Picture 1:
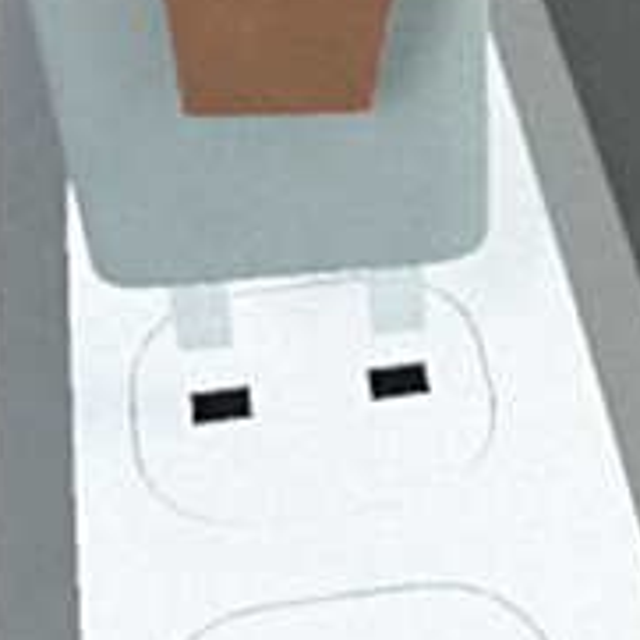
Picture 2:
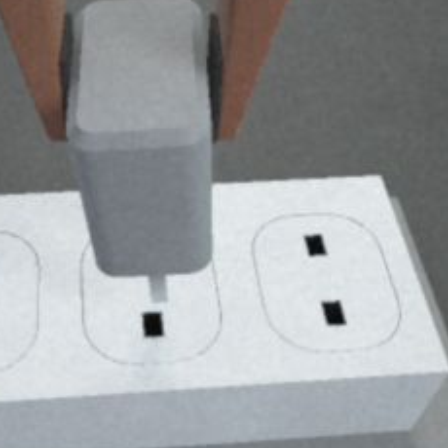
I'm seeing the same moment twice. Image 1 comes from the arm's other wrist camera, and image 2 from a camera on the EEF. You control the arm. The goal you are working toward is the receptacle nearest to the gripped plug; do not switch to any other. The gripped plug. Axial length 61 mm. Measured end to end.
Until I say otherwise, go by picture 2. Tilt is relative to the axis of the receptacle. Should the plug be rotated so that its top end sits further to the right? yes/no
yes

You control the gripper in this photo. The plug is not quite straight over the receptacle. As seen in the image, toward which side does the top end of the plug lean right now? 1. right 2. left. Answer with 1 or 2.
2

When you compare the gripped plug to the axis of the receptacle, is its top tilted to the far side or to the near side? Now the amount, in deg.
1° to the near side

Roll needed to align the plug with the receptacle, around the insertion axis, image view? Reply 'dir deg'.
ccw 4

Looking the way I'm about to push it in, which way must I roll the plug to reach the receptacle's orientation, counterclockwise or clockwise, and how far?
Counterclockwise, 4°.

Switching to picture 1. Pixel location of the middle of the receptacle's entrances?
[309, 393]

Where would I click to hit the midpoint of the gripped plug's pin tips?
[302, 332]

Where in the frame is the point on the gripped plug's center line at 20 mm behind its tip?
[286, 201]

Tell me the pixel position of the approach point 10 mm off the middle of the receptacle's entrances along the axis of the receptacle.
[304, 342]

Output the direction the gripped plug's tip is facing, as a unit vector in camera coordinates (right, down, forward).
[0.09, 0.73, 0.68]

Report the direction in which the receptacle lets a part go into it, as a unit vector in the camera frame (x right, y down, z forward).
[0.08, 0.67, 0.74]

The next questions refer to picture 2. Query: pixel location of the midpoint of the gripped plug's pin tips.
[159, 255]

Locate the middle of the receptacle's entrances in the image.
[149, 288]

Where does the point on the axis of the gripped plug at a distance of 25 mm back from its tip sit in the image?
[151, 188]

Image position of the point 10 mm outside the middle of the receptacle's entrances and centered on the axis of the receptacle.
[149, 266]

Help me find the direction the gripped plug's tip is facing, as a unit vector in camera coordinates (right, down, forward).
[0.08, 0.61, 0.79]

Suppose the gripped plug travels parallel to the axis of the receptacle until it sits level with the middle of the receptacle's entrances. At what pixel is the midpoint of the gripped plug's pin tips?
[157, 288]

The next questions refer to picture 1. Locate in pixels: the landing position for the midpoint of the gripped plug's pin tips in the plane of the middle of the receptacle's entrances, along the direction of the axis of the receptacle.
[310, 407]
